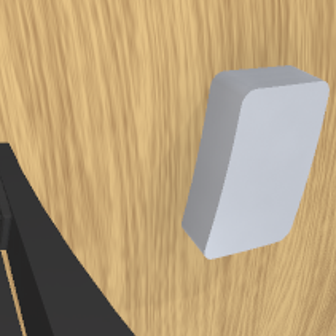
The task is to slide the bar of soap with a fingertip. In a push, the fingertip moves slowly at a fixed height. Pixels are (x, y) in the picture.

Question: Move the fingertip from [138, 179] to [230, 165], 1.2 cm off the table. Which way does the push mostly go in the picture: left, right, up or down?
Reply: right

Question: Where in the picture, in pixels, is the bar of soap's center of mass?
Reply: [256, 162]

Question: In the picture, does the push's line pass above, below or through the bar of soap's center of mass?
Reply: Through it

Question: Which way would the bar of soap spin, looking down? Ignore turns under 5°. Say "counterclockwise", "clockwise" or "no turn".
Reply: no turn
